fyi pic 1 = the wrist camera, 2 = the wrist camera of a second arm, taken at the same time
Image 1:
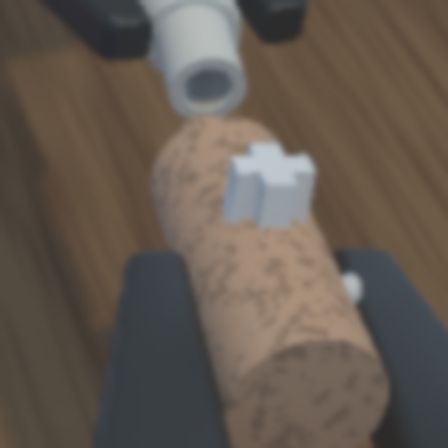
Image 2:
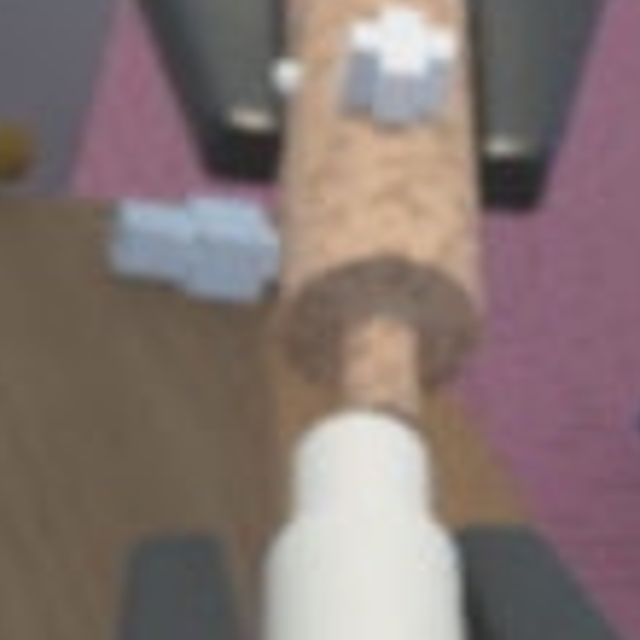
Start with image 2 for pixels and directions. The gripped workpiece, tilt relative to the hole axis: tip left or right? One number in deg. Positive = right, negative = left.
-1

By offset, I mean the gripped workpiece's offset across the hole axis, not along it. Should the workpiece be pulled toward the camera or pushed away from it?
pulled

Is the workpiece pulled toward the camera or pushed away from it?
pushed

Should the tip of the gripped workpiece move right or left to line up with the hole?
Left

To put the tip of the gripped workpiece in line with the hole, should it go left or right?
Left

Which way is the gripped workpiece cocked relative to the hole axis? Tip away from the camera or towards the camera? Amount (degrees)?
8 deg away

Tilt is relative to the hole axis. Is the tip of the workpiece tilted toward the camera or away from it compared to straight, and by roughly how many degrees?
Away from the camera, 8°
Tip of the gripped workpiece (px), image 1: (200, 134)
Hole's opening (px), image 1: (208, 89)
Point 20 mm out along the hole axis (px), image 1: (244, 214)
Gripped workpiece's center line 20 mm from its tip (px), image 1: (242, 239)
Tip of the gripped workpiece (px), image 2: (380, 429)
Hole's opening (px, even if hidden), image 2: (359, 467)
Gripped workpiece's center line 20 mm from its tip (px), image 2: (379, 215)
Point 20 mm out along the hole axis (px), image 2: (355, 279)
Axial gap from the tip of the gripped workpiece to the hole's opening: 6 mm
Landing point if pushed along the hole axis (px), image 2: (381, 487)
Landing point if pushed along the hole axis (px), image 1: (191, 100)
